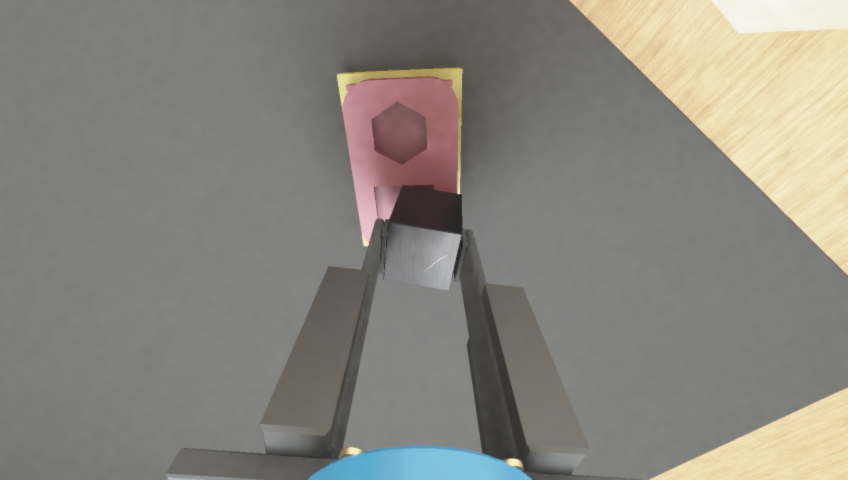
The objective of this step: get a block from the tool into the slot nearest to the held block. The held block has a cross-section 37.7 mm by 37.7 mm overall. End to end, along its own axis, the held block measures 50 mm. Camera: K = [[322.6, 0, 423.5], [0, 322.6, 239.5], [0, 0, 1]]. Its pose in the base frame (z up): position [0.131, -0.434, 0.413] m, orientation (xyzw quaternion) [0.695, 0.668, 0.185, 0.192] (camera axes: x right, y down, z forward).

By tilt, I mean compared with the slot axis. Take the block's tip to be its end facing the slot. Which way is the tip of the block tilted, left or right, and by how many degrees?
Right, 5 degrees
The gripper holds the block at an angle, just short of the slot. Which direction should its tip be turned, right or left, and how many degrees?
Left, 5 degrees
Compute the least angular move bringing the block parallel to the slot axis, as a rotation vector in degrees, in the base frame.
[-5, -1, 0]
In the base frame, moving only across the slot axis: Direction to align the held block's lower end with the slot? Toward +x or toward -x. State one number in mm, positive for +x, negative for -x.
-0.7
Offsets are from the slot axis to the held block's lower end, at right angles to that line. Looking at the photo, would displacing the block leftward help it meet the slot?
Yes
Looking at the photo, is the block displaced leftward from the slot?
No
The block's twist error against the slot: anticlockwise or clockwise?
The twist error is clockwise.
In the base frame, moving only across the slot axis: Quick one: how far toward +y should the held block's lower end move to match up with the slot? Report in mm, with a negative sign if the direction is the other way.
-15.0
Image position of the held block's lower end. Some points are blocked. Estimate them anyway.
(428,215)
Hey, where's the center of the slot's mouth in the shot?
(405,212)
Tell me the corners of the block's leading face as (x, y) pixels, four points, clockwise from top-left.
(403,185), (460,194), (450,243), (398,234)
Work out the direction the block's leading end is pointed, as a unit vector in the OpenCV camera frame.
[0.09, -0.52, 0.85]
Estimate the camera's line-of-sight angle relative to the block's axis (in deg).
28 deg
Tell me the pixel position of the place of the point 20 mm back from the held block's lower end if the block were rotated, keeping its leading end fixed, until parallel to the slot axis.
(428,230)
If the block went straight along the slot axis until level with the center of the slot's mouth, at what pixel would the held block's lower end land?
(428,212)
